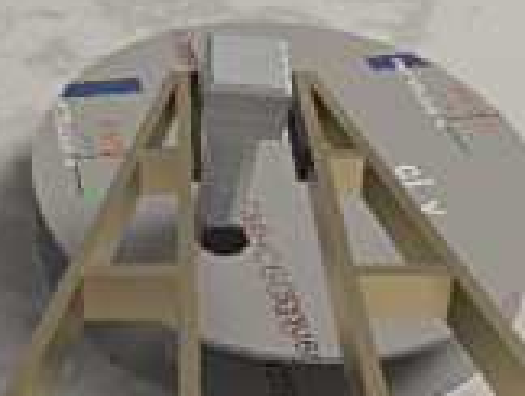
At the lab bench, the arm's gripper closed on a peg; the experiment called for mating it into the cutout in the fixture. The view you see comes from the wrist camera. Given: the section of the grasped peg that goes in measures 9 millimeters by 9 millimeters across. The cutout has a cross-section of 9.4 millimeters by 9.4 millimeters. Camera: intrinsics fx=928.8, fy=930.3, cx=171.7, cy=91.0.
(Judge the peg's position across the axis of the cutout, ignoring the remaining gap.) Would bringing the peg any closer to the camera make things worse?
No

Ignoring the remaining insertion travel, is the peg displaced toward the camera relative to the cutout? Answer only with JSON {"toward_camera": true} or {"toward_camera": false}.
{"toward_camera": false}

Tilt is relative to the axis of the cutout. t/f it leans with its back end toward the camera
true

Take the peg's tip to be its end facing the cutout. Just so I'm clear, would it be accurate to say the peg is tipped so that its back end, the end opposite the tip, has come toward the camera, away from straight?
Yes

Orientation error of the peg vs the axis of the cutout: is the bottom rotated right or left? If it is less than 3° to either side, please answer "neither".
Left

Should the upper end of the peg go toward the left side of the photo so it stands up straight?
Yes
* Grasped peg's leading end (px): (217, 207)
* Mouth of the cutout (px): (223, 238)
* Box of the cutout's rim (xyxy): [197, 220, 249, 256]
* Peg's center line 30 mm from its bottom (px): (241, 92)
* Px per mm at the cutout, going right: 5.3
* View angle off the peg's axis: 40°
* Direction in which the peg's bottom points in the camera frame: [-0.10, 0.72, 0.68]
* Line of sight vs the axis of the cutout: 46°
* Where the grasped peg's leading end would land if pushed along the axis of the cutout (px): (215, 222)
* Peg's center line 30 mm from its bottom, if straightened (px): (228, 76)
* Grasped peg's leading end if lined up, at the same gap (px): (225, 222)
